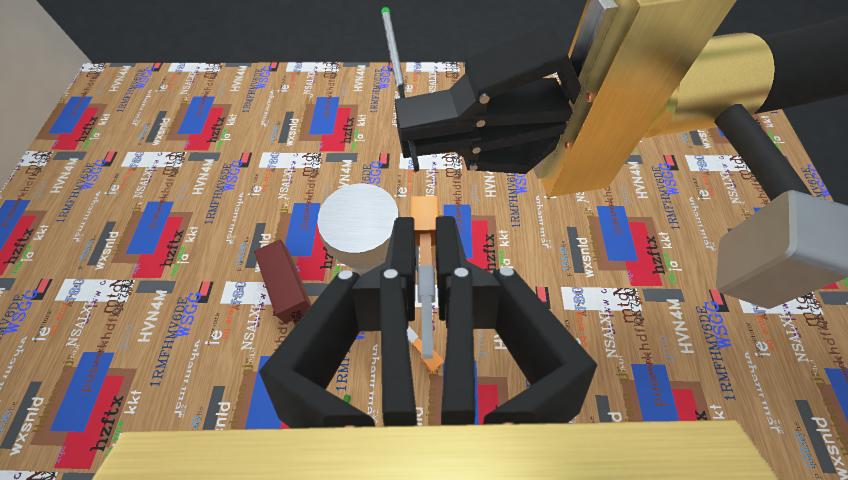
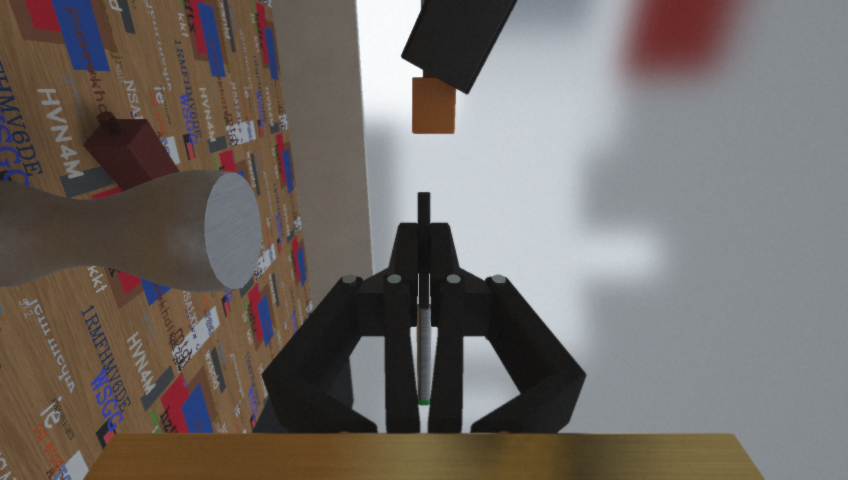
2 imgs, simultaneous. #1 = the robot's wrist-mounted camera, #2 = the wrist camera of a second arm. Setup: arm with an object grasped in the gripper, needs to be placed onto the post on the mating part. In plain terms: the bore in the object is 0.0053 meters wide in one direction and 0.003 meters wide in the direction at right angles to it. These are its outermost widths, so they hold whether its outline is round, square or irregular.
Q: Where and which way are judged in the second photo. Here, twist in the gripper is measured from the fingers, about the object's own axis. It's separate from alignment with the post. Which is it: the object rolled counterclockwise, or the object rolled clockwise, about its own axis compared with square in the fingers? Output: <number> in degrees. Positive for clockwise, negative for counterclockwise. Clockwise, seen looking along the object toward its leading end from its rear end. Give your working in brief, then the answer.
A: Across its leading end, its midline runs from (412, 131) to (453, 131)
Square in the fingers, that would run from (412, 131) to (453, 131)
So it's rolled about 0°
=> 0
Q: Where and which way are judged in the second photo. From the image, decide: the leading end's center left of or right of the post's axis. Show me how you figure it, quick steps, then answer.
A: Leading end at (433, 131), post at (423, 193)
Gap along the axis ≈ 24.1 mm
Pushed straight on, it lands at (432, 193)
Its miss has a component of 8.3 px right
Scale that way ≈ 2.58 px/mm
Offset = 8.3 / 2.58 = 3.2 mm
=> Right
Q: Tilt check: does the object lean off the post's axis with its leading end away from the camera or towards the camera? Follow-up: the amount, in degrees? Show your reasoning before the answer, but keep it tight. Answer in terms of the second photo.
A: Leading end at (433, 131)
10 mm back along its center line: (433, 101)
If it were straight, that would be at (433, 102)
The difference has a component of 1.0 px away from the camera
At about 0.69 px/mm, that's 1.0 / 0.69 = 1.4 mm
Its rear end leans asin(1.4 / 10) = 8° that way, so its leading end points towards the camera
=> Towards, 8 deg
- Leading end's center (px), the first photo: (424, 204)
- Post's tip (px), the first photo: (416, 168)
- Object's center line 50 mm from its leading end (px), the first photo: (426, 309)
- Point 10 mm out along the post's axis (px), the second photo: (423, 169)
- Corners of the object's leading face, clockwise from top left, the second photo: (413, 128), (452, 128), (454, 134), (412, 133)
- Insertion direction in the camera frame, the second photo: [0.00, 0.84, 0.54]
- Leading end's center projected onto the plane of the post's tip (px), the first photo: (416, 164)
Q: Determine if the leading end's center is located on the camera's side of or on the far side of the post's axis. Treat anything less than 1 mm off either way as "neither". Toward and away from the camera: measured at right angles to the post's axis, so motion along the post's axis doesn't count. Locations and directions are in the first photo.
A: Camera's side
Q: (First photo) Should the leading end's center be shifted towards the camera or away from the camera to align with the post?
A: Away
